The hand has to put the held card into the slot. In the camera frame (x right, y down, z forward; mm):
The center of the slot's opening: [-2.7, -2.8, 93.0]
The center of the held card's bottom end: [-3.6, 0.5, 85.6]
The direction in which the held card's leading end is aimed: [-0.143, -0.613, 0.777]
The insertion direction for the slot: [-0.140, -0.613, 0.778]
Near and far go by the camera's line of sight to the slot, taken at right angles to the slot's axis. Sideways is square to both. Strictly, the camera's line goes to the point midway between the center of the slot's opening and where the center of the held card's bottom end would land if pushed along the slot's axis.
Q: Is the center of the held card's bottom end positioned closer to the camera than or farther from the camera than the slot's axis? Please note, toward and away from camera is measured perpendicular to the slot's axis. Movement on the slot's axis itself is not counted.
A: closer
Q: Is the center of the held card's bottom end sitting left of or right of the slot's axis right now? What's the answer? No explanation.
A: left
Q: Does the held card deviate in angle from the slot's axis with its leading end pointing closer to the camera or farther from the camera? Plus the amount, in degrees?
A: 0°
